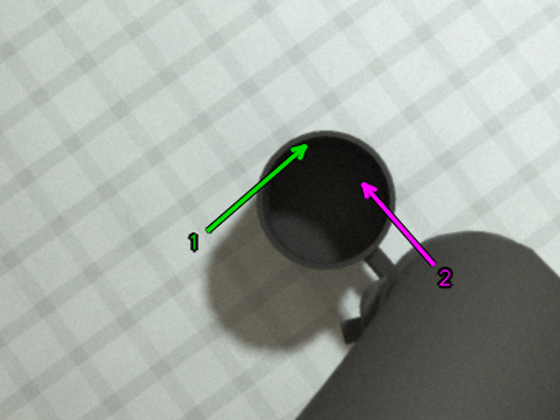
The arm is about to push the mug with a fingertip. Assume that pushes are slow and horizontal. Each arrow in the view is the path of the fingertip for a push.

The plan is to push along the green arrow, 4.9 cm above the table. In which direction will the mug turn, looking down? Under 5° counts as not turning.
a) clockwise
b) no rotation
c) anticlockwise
a
